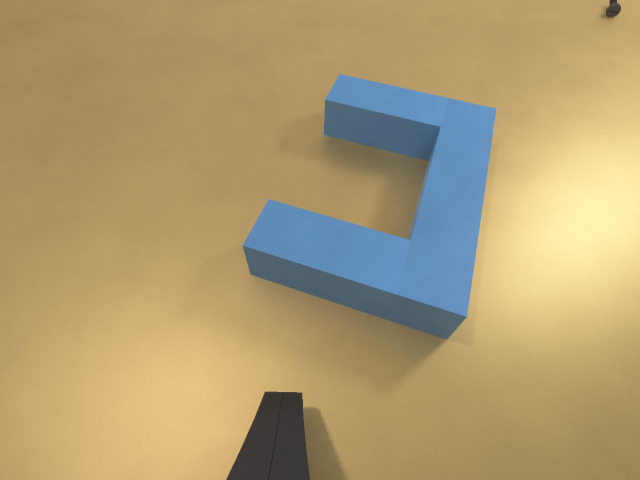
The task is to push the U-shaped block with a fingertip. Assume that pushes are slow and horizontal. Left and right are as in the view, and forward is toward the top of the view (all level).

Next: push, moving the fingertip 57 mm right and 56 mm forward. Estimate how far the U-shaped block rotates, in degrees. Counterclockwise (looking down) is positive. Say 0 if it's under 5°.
12

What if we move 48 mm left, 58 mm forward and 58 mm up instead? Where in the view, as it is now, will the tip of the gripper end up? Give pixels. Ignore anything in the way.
(115, 142)

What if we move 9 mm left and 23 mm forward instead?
(261, 331)

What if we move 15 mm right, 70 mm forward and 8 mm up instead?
(326, 218)

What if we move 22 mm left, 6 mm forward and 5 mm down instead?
(224, 384)

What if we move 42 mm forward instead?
(289, 286)
